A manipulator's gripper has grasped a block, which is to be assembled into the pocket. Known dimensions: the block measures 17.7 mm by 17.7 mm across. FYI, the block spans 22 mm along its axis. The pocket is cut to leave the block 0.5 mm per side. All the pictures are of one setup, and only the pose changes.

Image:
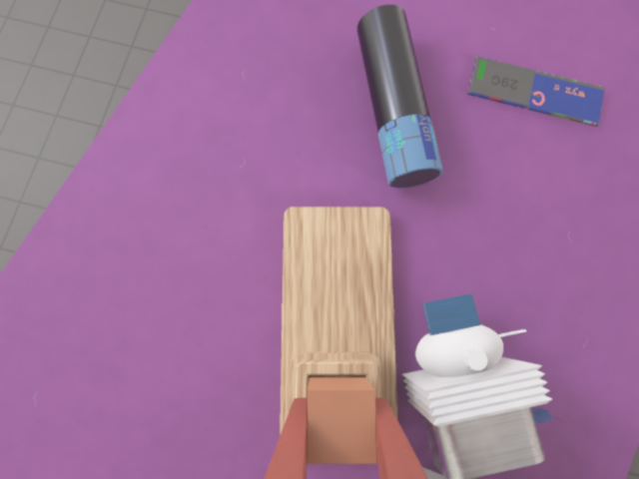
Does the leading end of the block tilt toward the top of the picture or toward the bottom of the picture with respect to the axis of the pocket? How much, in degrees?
0.0°

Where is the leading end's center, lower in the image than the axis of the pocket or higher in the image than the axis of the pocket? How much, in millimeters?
0.0 mm

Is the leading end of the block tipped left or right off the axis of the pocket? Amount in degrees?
0.0°
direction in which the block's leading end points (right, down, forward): [0.00, 0.20, 0.98]

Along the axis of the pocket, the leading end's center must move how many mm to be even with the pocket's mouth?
Unclear when looking along the axis: roughly 0 to 12 mm. A look from the side would settle it.

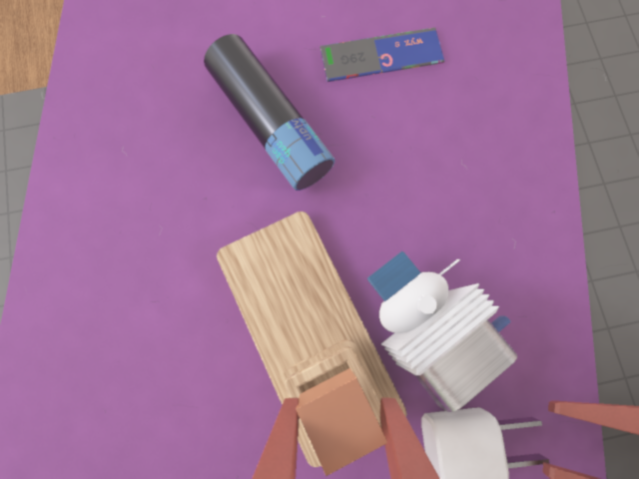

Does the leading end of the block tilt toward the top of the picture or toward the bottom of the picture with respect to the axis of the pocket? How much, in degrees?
0.3° down

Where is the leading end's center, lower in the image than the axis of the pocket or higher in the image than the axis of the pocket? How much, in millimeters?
0.1 mm lower

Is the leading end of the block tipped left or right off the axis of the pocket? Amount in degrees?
0.1° left
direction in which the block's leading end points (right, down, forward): [0.00, 0.21, 0.98]

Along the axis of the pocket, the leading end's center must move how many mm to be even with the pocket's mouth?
Unclear when looking along the axis: roughly 7 to 23 mm. A look from the side would settle it.

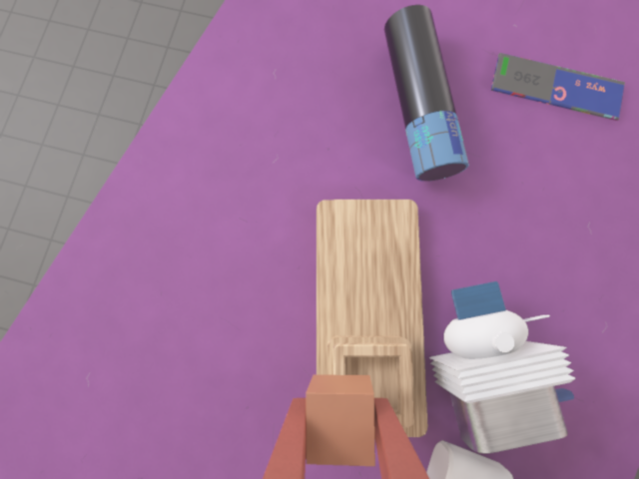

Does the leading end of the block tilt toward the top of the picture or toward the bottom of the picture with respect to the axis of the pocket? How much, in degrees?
3.4° up

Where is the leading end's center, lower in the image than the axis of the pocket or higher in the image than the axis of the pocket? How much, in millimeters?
3.8 mm lower

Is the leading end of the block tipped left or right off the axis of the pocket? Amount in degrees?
3.3° right
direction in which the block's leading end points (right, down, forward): [0.08, 0.12, 0.99]

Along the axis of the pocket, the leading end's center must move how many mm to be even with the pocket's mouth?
Unclear when looking along the axis: roughly 6 to 21 mm. A look from the side would settle it.

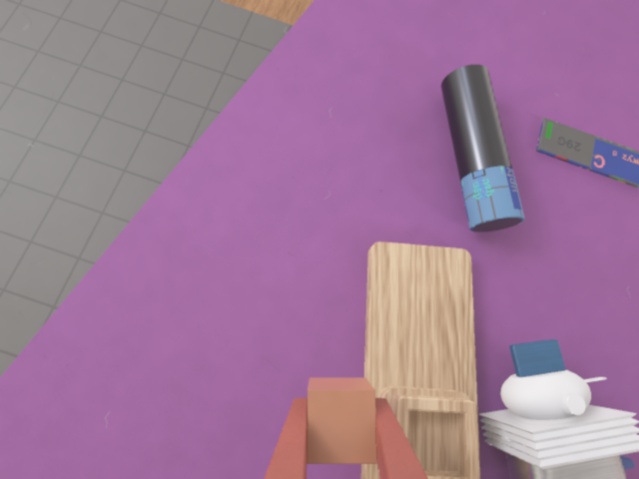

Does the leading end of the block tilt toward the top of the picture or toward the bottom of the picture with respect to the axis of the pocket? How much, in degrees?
4.2° up

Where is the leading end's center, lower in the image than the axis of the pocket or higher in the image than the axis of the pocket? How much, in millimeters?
11.5 mm higher

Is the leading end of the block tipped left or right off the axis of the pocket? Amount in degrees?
5.0° right
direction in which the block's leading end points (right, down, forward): [0.00, 0.20, 0.98]
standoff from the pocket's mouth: 3.0 mm

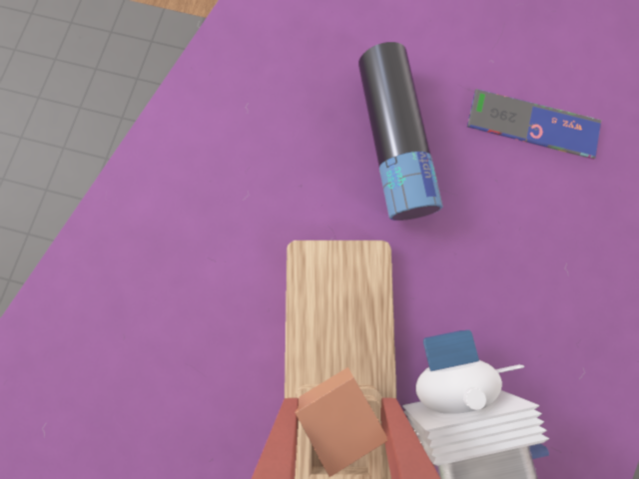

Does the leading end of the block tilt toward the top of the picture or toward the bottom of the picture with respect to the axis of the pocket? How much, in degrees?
0.0°

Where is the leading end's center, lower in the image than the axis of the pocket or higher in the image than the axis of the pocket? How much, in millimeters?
12.3 mm higher

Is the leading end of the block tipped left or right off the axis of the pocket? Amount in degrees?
0.0°
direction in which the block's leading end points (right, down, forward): [0.00, 0.20, 0.98]
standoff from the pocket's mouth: 7.0 mm

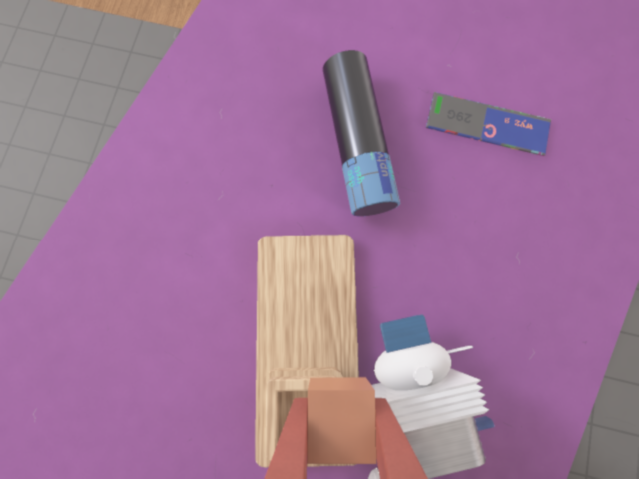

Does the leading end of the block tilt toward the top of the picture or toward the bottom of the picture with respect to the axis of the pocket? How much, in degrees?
0.2° up

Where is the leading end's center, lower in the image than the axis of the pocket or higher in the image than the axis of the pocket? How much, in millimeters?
7.9 mm higher

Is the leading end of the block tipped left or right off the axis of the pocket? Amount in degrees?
0.1° right
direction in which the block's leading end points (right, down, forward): [0.00, 0.19, 0.98]

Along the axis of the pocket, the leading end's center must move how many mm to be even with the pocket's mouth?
Unclear when looking along the axis: roughly 14 to 31 mm. A look from the side would settle it.

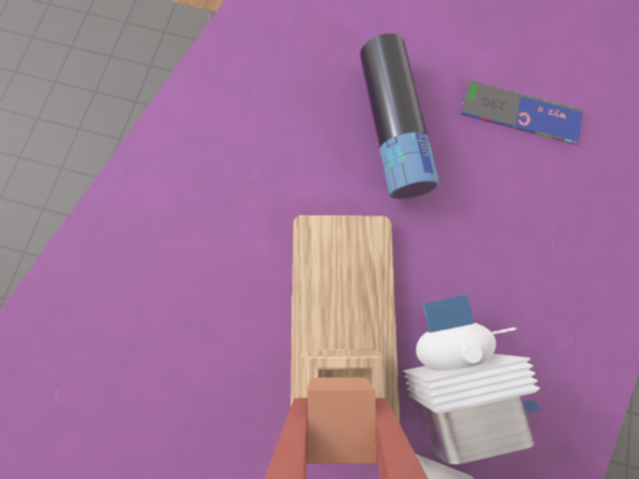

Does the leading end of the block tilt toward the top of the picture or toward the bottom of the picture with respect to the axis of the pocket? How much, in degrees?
1.9° up

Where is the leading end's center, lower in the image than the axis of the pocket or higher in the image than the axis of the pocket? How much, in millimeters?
1.0 mm lower

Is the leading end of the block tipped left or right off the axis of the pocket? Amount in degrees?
1.5° right
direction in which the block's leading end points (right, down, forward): [0.00, 0.20, 0.98]

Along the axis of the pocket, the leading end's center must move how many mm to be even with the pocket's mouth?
Unclear when looking along the axis: roughly 8 to 23 mm. A look from the side would settle it.

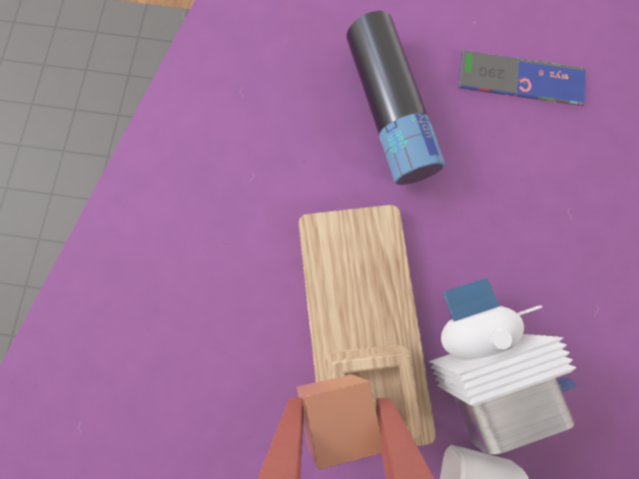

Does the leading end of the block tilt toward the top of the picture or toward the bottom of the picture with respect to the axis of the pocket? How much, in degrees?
3.1° down

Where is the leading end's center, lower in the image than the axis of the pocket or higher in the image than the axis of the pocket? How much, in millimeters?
1.6 mm lower

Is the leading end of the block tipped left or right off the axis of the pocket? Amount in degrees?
8.6° left
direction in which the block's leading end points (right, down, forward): [-0.15, 0.24, 0.96]

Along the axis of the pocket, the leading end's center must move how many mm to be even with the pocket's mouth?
Unclear when looking along the axis: roughly 4 to 19 mm. A look from the side would settle it.
